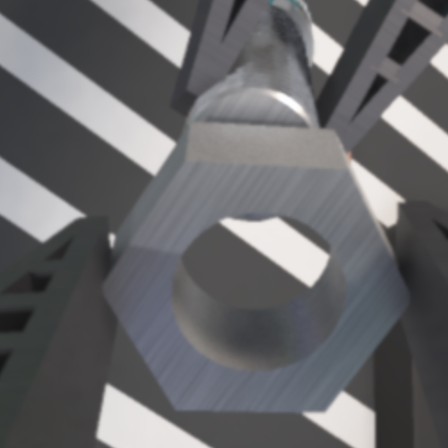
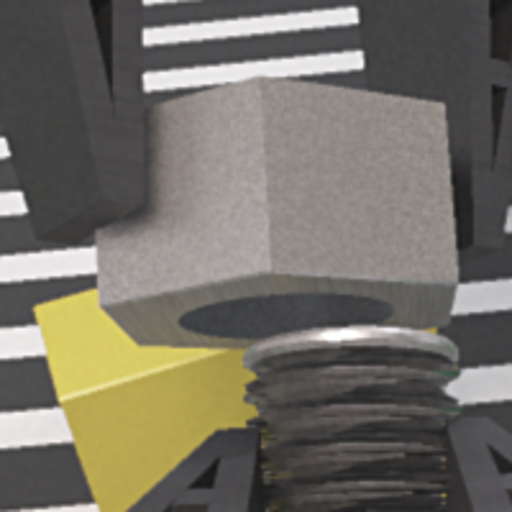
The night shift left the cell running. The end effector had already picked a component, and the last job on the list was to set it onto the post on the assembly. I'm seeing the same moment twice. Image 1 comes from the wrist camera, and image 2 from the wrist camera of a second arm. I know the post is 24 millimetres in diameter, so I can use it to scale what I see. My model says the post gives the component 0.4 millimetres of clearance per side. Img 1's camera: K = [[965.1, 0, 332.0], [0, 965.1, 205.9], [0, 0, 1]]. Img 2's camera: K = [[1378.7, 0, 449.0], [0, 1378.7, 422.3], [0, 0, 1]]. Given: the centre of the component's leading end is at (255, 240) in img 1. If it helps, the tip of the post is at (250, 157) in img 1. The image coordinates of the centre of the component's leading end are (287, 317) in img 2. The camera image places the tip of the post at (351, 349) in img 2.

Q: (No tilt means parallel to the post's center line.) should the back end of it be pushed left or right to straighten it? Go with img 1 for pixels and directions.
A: left
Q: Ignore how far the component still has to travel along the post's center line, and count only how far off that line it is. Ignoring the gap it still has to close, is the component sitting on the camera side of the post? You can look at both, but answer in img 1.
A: No
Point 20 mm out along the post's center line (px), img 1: (247, 199)
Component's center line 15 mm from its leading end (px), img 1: (258, 278)
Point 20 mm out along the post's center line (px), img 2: (345, 171)
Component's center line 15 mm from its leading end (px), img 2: (279, 191)
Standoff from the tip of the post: 5.9 mm
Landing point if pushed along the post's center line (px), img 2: (288, 368)
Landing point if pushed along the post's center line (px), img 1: (256, 226)
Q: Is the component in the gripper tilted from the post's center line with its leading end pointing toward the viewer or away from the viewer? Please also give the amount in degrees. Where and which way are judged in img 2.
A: 1° away
